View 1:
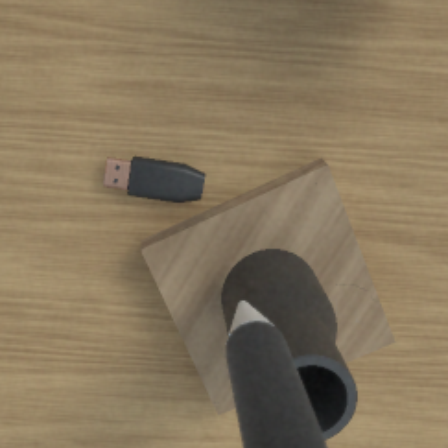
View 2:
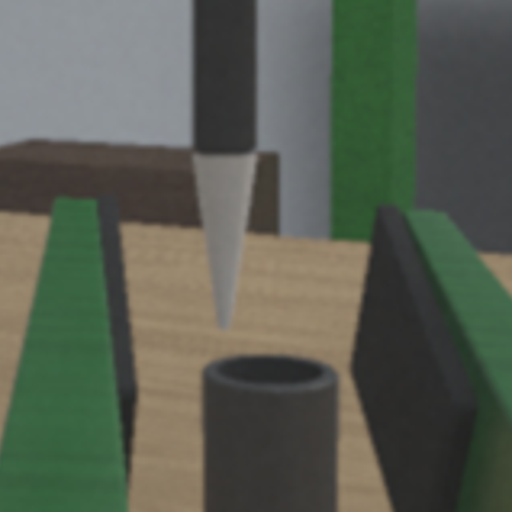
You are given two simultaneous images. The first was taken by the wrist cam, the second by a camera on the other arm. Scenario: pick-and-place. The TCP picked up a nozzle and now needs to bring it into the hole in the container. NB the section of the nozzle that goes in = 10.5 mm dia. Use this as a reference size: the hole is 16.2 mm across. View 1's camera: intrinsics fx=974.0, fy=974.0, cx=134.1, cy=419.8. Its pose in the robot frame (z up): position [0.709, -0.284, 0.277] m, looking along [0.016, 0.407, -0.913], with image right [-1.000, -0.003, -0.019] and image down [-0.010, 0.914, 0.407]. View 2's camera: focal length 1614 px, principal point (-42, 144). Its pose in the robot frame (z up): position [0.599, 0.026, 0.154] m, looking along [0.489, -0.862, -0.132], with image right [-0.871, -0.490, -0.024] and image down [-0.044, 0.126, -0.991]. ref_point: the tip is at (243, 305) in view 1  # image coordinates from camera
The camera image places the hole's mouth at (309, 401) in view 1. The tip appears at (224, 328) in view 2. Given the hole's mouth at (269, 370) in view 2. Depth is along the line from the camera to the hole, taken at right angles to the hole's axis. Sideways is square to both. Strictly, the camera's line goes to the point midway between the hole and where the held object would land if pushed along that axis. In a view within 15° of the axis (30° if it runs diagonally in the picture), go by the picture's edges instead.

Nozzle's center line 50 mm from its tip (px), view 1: (267, 388)
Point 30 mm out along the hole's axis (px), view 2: (270, 174)
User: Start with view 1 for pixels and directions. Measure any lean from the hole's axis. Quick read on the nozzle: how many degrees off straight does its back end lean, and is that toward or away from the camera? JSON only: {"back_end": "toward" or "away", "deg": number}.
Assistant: {"back_end": "toward", "deg": 3}
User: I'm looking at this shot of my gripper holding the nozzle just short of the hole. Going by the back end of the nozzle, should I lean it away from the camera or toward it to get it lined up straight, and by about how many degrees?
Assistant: Away from the camera, 3°
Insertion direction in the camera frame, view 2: [0.02, 0.99, 0.13]
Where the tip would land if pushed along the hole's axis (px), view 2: (224, 329)
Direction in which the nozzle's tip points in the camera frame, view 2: [0.01, 1.00, 0.09]
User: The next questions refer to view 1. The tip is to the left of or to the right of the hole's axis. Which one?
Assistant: Left
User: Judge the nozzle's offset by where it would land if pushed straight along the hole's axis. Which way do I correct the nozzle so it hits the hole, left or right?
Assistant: right
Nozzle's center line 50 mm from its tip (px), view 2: (224, 28)
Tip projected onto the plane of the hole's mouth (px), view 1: (243, 305)
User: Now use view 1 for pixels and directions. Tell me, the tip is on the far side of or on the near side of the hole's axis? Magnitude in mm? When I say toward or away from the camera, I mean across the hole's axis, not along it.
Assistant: Near side, 25 mm
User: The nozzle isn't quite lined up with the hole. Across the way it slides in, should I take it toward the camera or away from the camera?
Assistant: away
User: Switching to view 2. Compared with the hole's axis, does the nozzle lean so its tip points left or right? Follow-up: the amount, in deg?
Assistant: 0°
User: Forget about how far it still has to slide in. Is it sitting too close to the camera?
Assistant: No
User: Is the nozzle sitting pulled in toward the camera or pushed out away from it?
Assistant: Pushed out away from the camera, 25 mm.
